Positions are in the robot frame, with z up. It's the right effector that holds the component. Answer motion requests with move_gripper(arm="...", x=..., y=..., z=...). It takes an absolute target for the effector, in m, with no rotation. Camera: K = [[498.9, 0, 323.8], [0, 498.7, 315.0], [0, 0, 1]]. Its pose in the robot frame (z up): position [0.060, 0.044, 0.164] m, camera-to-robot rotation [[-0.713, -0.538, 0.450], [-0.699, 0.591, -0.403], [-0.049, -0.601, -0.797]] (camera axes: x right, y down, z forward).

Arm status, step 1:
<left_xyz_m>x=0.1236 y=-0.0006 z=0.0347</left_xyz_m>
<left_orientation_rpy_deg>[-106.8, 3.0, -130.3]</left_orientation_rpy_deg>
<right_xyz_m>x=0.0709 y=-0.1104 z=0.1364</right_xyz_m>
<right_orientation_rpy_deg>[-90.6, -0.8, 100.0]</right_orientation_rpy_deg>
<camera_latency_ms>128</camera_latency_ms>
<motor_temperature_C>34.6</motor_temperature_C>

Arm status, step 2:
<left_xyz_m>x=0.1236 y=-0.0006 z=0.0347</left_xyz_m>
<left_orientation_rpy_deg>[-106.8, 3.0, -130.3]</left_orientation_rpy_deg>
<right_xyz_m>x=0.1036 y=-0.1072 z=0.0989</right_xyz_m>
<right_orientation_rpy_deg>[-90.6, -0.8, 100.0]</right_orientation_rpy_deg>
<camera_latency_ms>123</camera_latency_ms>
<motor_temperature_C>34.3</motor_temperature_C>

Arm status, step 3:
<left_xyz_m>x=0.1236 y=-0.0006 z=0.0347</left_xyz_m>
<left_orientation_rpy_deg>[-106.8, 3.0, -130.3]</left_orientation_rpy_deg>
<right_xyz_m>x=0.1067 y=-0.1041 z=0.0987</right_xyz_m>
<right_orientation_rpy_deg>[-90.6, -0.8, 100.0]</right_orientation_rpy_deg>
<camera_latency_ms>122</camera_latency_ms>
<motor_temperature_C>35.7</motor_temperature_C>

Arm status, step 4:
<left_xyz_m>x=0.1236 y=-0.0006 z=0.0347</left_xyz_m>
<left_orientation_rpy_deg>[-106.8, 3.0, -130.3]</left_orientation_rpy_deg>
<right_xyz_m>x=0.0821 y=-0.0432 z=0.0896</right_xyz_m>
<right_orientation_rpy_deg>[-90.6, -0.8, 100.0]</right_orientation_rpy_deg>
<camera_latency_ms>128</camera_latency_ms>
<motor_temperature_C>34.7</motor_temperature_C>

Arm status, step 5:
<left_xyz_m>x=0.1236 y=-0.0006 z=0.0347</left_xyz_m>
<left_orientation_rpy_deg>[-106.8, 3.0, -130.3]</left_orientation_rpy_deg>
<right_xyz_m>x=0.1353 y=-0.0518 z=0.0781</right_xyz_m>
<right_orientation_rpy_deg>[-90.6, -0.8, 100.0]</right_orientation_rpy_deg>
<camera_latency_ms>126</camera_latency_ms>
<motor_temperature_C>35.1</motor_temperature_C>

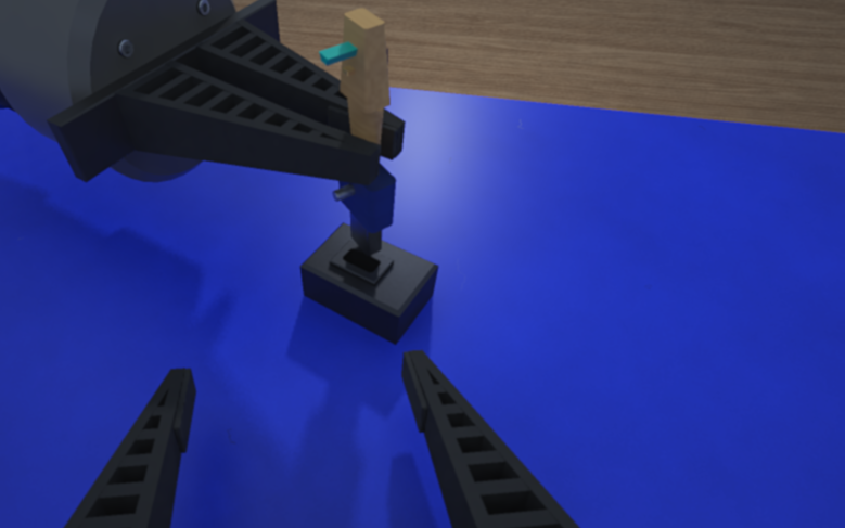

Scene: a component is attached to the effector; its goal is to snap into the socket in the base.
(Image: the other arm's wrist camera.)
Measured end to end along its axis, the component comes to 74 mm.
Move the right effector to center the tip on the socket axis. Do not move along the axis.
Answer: move_gripper(arm="right", x=0.1327, y=-0.0465, z=0.0781)
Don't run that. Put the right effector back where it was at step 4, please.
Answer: move_gripper(arm="right", x=0.0821, y=-0.0432, z=0.0896)
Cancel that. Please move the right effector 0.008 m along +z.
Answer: move_gripper(arm="right", x=0.1353, y=-0.0518, z=0.0861)
